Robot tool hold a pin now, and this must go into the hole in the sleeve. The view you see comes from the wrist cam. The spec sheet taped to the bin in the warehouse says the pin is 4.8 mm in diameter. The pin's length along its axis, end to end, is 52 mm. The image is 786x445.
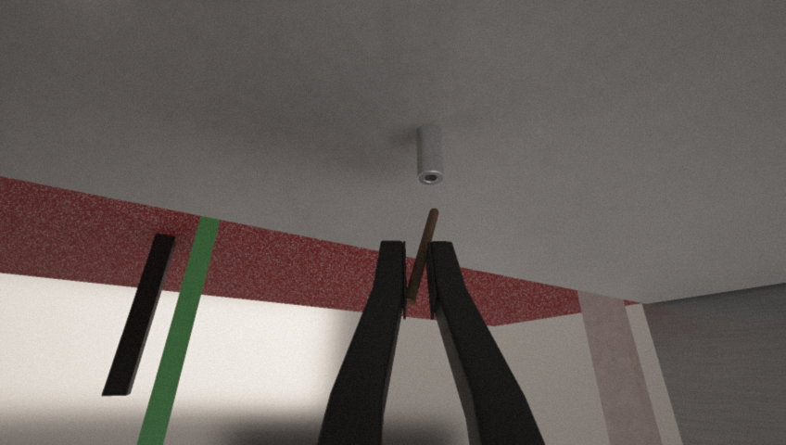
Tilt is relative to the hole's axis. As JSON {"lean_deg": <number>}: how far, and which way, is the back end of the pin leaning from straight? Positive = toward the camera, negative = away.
{"lean_deg": 18}
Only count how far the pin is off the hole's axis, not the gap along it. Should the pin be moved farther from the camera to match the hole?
No
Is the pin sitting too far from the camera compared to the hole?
Yes
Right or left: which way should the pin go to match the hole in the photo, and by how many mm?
Left, 1.4 mm
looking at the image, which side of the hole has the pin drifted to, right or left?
right
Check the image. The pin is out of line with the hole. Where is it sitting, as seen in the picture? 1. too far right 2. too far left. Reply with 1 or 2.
1
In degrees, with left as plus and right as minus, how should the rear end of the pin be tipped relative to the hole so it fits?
-13°
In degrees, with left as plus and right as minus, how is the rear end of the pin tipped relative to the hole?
+13°
